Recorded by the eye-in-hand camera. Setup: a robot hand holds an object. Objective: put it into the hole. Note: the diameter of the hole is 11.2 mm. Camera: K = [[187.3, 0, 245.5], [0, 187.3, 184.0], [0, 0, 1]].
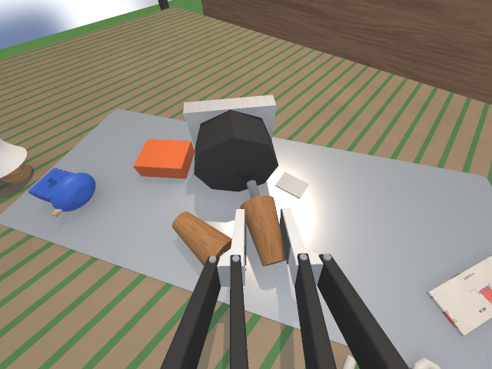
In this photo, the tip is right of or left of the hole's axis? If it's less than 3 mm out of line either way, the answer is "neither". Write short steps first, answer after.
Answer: Tip at x=251, y=182, hole at x=246, y=177
Gap along the axis ≈ 7.3 mm
Pushed straight in, it lands at x=250, y=176
Its miss has a component of 3.6 px right
Scale that way ≈ 0.96 px/mm
Offset = 3.6 / 0.96 = 3.8 mm
So: right
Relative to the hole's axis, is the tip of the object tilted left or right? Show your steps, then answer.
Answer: Tip at x=251, y=182
50 mm back along its center line: x=265, y=230
If it were straight, that would be at x=258, y=229
The difference has a component of 6.5 px right
At about 1.13 px/mm, that's 6.5 / 1.13 = 5.8 mm
Its tail end leans asin(5.8 / 50) = 7° that way, so its tip points left
So: left
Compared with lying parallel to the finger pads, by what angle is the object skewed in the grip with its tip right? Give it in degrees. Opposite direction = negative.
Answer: -13
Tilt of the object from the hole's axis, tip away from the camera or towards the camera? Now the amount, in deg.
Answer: 6° towards
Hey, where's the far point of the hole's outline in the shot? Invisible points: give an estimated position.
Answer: x=247, y=180
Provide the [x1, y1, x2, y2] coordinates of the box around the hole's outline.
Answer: [241, 174, 251, 180]
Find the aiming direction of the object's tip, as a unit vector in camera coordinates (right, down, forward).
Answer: [-0.24, -0.86, 0.45]
